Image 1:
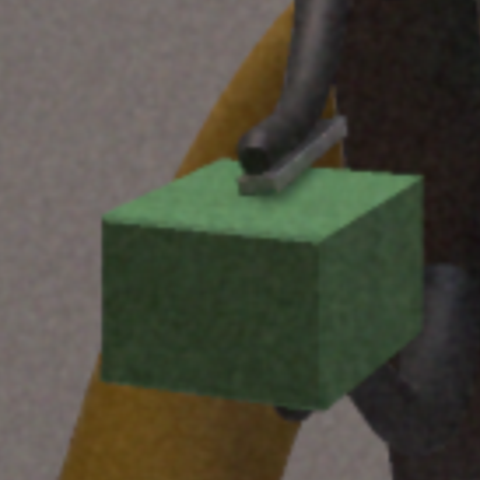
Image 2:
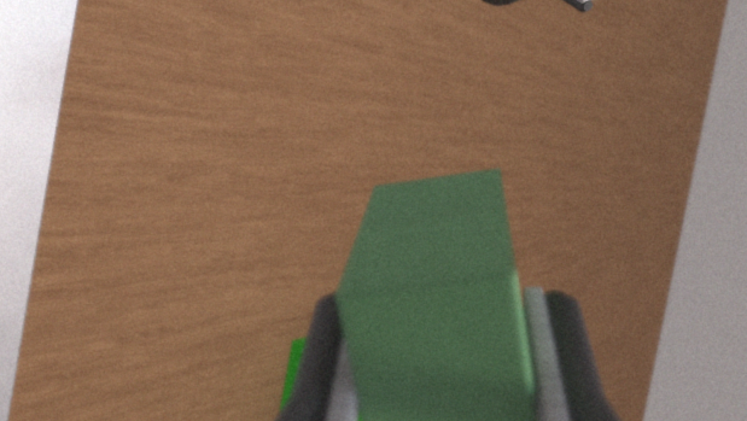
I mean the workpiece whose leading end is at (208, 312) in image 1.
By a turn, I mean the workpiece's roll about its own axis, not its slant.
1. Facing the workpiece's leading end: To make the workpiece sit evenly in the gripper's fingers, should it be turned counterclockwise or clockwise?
counterclockwise

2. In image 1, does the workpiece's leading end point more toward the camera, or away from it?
toward
